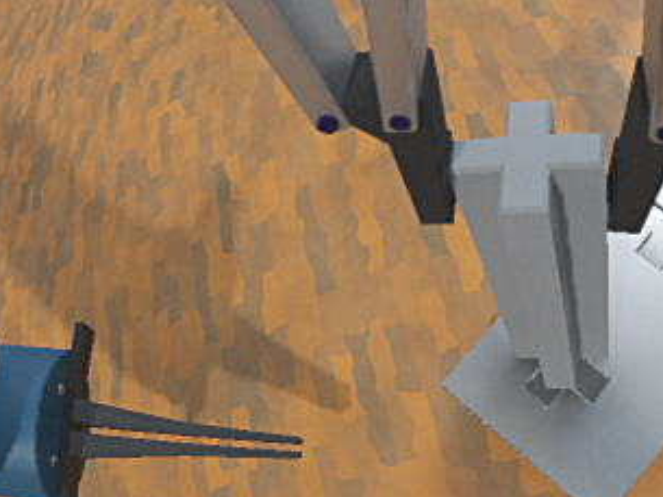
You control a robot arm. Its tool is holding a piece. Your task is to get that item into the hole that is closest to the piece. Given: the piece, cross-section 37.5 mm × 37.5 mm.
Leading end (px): (562, 346)

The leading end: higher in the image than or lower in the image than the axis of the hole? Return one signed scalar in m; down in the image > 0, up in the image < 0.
-0.004

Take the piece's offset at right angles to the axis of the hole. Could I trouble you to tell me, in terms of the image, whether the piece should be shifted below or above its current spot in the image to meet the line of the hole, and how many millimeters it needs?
Below, 4 mm
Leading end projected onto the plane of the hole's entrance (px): (562, 351)

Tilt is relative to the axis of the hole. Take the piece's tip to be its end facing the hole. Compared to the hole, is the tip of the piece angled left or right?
Right.

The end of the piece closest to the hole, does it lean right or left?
It leans right.

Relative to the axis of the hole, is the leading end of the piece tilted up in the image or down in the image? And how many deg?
Down, 10 deg

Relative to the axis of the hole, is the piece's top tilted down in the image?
No
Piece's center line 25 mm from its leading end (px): (558, 319)

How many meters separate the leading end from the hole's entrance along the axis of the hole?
Hard to tell from nearly end-on: roughly 0.000 to 0.022 m. A side view would settle it.
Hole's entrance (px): (565, 361)
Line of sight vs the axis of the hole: 13 deg
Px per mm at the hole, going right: 2.3
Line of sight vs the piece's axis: 25 deg
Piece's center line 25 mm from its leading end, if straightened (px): (563, 329)
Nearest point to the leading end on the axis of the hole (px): (565, 356)
